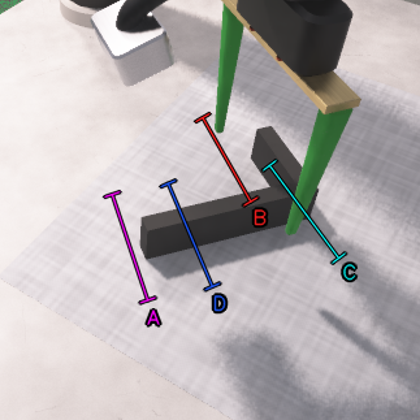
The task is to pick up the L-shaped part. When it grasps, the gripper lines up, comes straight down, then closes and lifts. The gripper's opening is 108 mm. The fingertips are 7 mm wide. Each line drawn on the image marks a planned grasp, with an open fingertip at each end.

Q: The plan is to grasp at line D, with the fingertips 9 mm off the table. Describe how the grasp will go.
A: It's held firmly, and lifts cleanly.
